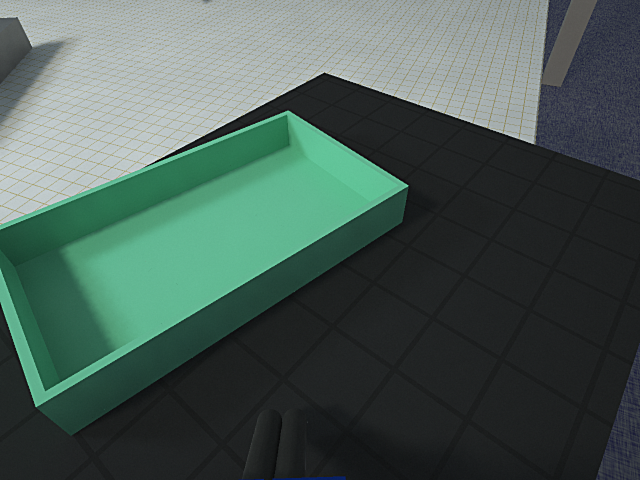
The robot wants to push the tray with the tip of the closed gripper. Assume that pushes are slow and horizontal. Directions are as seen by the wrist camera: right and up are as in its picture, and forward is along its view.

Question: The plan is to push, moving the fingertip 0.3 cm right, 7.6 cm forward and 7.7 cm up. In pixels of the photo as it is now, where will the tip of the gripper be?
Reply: [300, 221]

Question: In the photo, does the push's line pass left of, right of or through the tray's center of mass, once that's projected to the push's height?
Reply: Right of it

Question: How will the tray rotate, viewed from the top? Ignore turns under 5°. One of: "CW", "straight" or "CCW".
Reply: CCW

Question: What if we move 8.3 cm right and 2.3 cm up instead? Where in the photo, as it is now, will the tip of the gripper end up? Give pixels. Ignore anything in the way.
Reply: [503, 357]
